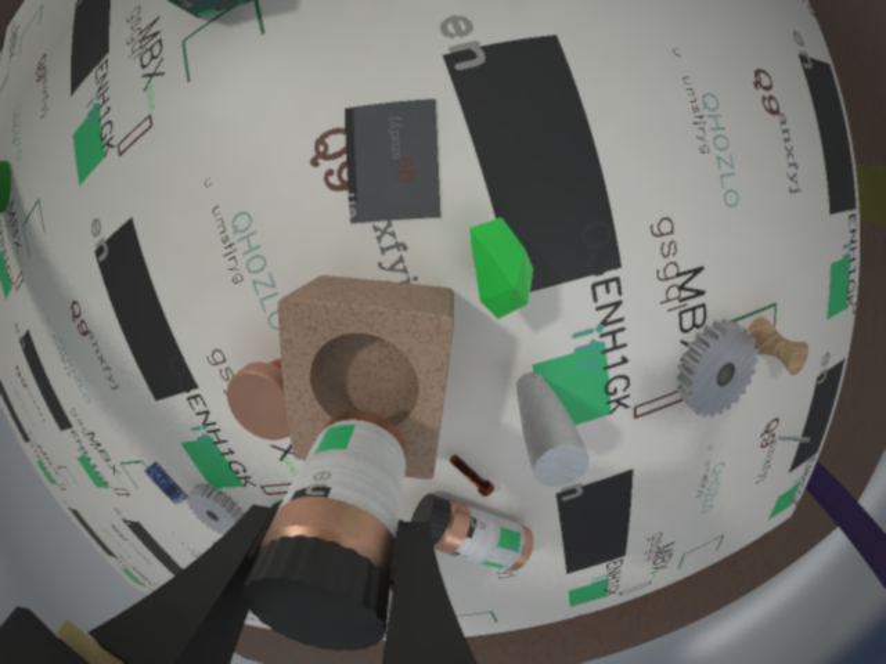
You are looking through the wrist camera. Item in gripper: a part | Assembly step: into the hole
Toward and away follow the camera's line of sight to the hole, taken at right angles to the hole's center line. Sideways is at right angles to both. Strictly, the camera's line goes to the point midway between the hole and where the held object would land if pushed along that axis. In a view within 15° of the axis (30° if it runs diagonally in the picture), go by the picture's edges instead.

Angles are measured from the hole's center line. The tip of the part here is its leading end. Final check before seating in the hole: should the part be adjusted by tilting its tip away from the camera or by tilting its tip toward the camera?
It should be adjusted by tilting its tip 8° toward the camera.

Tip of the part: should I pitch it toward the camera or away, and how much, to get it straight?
Toward, 8°

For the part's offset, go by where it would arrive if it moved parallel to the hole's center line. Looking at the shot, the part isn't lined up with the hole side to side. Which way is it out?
Right

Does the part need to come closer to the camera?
Yes.
